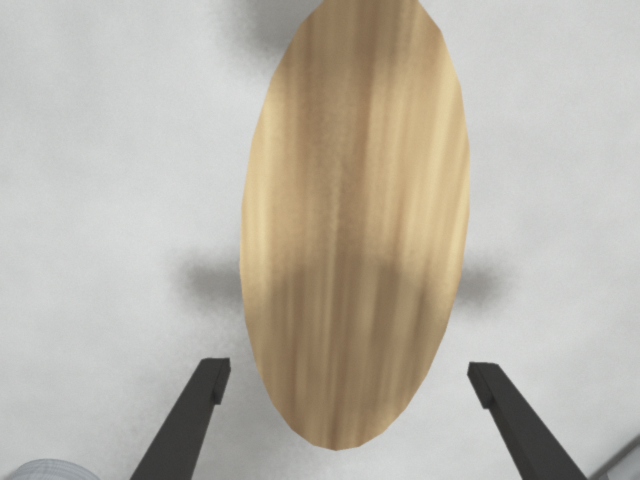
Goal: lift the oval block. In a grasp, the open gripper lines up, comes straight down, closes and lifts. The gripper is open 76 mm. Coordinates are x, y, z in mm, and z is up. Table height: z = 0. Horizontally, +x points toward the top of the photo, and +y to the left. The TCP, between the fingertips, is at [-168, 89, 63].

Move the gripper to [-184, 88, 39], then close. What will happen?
It's held firmly, and lifts cleanly.
